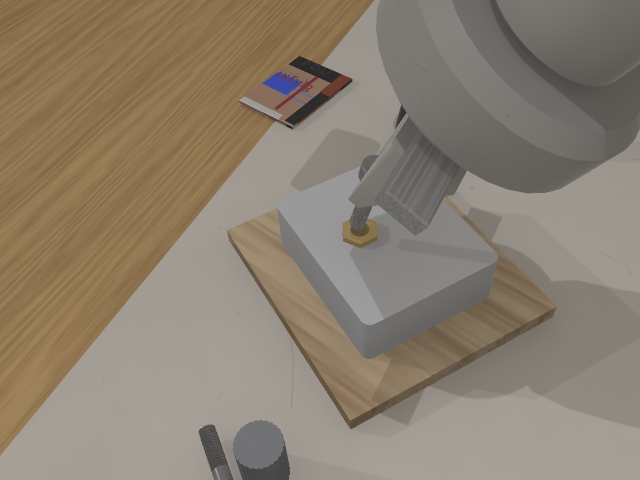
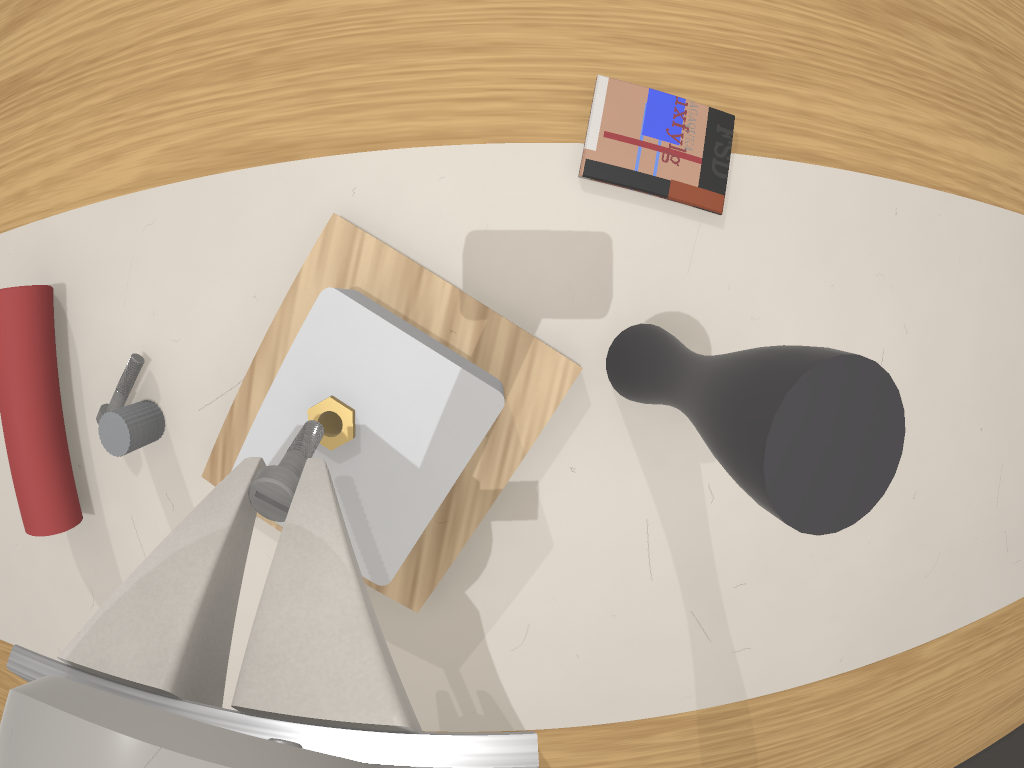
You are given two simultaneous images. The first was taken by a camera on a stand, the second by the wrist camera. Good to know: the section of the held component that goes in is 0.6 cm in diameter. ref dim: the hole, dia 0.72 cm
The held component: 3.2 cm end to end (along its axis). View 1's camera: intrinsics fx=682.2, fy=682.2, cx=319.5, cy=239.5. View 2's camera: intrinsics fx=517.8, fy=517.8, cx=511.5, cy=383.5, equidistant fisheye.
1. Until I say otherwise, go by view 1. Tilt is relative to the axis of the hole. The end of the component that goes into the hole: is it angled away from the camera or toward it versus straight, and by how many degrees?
Away from the camera, 6.0°
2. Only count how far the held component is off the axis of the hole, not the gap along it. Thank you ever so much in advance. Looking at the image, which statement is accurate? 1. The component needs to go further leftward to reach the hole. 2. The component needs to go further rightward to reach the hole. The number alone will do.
2
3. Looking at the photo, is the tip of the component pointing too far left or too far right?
It's pointing too far left.
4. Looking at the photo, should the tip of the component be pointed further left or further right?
It should be pointed further right.
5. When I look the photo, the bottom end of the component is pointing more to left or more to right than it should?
left
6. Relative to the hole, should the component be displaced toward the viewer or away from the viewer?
Away from the viewer
